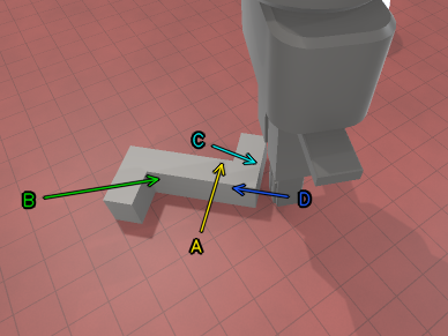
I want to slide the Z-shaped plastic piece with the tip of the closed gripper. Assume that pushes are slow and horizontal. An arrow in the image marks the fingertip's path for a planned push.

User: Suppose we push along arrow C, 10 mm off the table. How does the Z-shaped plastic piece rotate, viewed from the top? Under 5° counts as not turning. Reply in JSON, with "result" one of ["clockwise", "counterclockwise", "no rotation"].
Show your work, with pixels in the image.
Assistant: The push goes from (212, 145) to (254, 162).
In the image, it goes mostly right.
The center of mass is at (193, 176).
The push's line passes above the center of mass.
Pushing right, above the center of mass, turns it clockwise.
Answer: {"result": "clockwise"}
